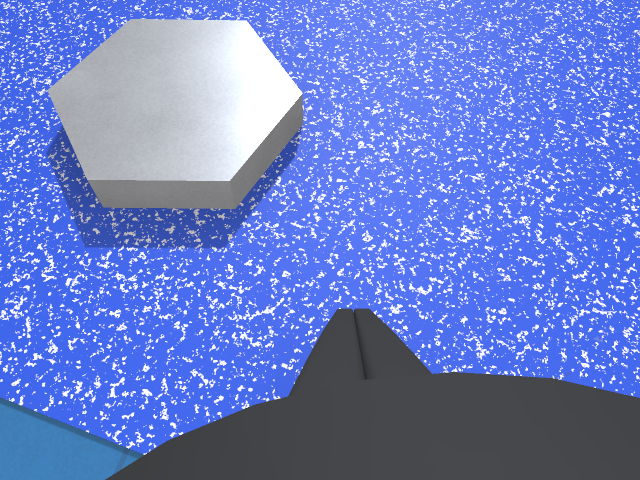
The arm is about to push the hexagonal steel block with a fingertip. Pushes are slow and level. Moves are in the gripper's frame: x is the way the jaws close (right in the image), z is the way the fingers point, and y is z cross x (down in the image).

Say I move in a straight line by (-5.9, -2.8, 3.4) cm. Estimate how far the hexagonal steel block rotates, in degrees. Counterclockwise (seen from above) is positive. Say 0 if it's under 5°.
-14
